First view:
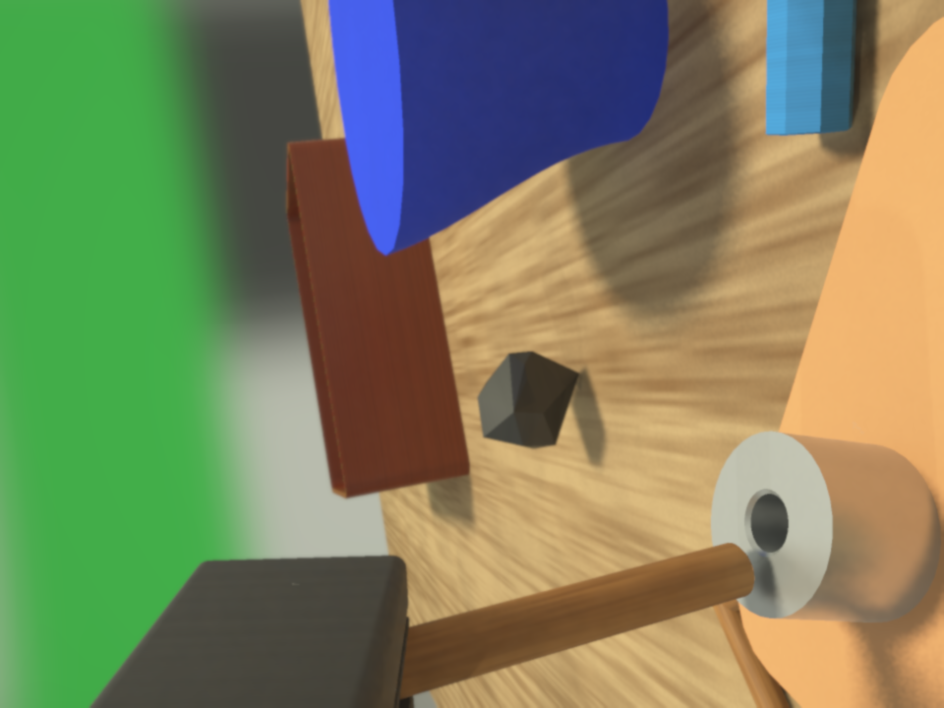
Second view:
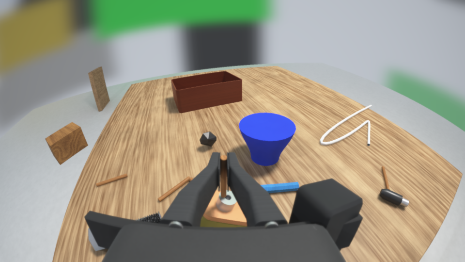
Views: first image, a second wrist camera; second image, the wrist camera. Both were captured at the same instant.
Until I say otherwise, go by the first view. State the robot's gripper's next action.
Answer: Tilt the grasped workpiece's back end 15° up in the image, pivoting on its tip. Move the grasped workpiece 4.6 mm up in the image and 1.7 mm towards the camera. Then push it straight in.
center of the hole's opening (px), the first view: [765, 522]
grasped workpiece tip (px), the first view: [738, 568]
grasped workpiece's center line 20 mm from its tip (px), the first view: [559, 619]
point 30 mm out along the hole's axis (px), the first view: [479, 498]
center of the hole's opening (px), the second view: [228, 197]
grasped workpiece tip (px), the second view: [223, 195]
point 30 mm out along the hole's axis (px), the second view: [237, 175]
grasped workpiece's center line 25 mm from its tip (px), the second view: [223, 179]
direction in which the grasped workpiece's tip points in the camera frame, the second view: [-0.03, 0.79, 0.61]
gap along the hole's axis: 1.9 mm
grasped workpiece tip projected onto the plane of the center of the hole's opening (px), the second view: [223, 196]
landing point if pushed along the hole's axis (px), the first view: [754, 569]
